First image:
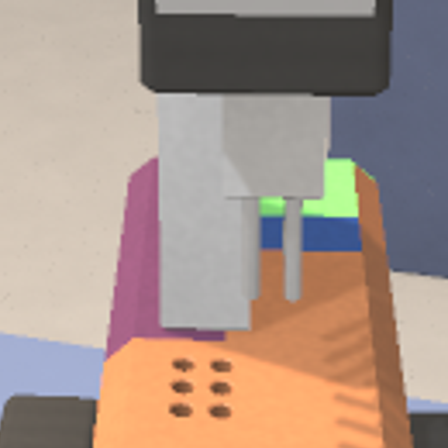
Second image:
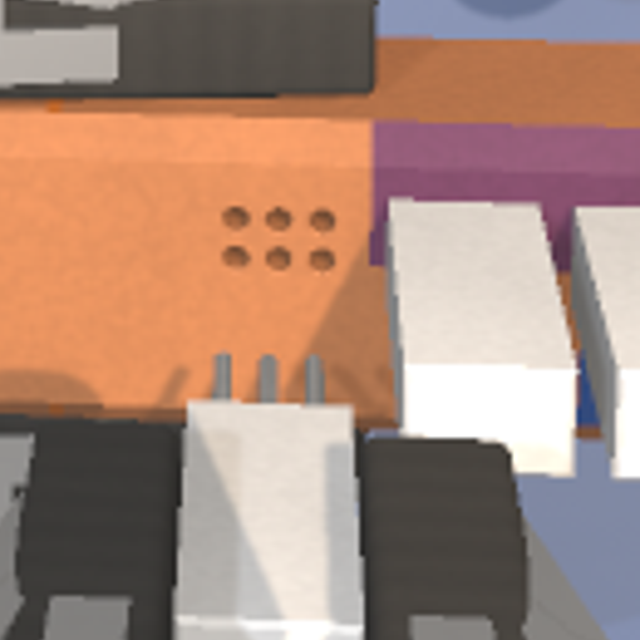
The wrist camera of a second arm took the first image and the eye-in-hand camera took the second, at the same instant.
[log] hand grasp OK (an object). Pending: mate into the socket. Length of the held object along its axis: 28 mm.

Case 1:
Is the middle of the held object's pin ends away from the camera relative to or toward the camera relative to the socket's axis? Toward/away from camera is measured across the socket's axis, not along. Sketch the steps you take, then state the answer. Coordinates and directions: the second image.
The second image: tip at (268, 381), socket at (278, 241)
The first image: tip at (271, 274), socket at (202, 386)
Let g be the gap along the axis, d the offset away from the second image's camera, and s the offset to the right in the second image
s ≈ -0.5 mm
In the second image it looks 7.9 mm out along the axis: 0.43 g + 0.9 d = 7.9
In the first image it looks 7.0 mm out along the axis: 0.82 g - 0.02 d + 0.58 s = 7.0
Solving: g = 9.0 mm, d = 4.5 mm
=> Away

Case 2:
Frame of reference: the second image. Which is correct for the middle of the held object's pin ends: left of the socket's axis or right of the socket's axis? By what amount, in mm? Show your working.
Tip at (268, 381), socket at (278, 241)
Gap along the axis ≈ 9.1 mm
Pushed straight in, it lands at (269, 308)
Its miss has a component of 9.3 px left
Scale that way ≈ 16.91 px/mm
Offset = 9.3 / 16.91 = 0.5 mm
=> Left, 0.5 mm
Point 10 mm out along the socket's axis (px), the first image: (201, 255)
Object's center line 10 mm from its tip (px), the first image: (272, 133)
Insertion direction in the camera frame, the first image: [0.05, 0.93, 0.37]
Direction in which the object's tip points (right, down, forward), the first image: [0.05, 0.93, 0.36]
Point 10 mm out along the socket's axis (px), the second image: (278, 319)
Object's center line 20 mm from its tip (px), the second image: (268, 581)
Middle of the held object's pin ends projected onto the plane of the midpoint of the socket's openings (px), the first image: (270, 394)
